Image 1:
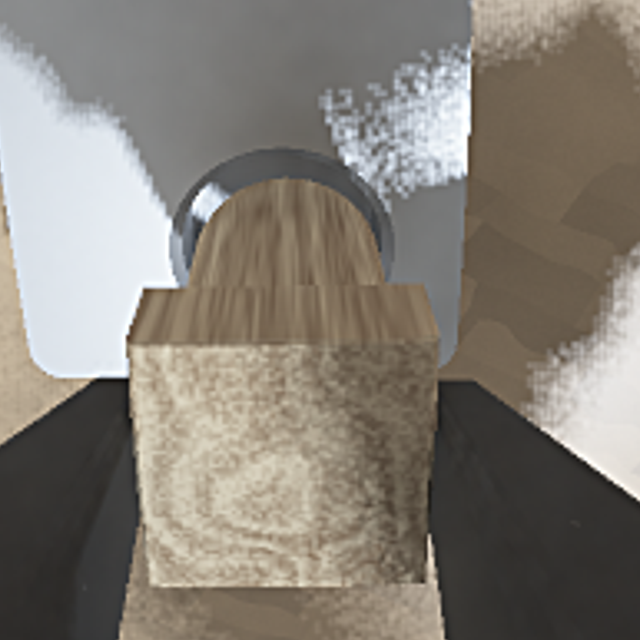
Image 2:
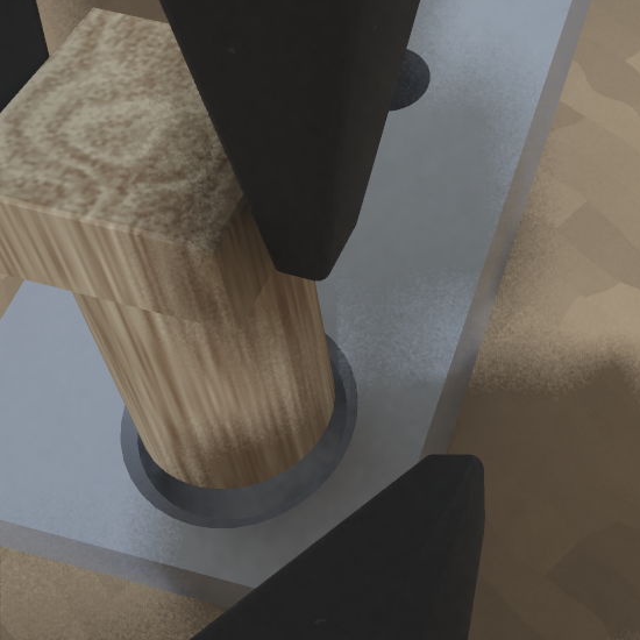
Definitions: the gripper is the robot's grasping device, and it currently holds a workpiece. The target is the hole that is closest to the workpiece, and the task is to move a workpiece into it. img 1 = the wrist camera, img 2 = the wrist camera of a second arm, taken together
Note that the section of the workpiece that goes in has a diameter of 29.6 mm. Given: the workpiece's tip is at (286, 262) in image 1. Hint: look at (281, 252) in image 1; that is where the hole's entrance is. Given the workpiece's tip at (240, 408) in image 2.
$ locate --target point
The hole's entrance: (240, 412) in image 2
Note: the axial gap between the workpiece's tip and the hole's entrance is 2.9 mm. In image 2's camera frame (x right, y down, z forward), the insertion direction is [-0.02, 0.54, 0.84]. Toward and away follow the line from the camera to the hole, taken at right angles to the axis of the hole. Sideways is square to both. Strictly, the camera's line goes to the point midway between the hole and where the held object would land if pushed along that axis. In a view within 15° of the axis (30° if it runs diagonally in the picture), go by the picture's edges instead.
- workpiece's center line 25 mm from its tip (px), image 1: (286, 326)
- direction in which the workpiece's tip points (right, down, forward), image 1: [0.04, -0.26, 0.96]
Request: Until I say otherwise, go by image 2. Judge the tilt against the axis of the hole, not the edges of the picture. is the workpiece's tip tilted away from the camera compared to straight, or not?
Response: no
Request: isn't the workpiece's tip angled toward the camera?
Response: yes
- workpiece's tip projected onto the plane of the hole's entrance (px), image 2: (244, 415)
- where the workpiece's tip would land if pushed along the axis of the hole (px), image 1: (286, 254)
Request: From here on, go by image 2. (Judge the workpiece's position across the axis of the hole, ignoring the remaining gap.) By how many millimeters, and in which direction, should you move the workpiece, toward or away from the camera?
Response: 0.8 mm away from the camera
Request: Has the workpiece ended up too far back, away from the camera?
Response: No
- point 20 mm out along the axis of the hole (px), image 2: (209, 357)
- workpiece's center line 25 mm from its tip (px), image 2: (210, 314)
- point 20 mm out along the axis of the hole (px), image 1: (281, 317)
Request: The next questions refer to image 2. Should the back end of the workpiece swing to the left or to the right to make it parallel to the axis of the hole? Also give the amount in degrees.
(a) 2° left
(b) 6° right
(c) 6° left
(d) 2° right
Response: c
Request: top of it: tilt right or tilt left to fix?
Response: left
